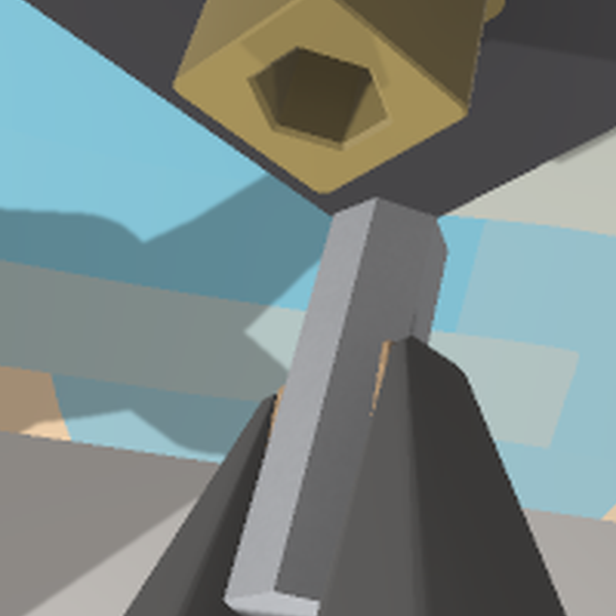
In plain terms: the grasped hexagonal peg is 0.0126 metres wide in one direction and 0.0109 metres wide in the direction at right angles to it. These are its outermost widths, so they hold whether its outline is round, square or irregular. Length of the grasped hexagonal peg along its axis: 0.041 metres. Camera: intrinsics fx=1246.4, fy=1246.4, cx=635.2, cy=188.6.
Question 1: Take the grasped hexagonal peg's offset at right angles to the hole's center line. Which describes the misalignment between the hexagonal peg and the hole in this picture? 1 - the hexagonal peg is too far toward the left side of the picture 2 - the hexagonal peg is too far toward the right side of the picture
2
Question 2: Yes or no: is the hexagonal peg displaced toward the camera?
No
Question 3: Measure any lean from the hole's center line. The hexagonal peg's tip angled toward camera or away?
toward
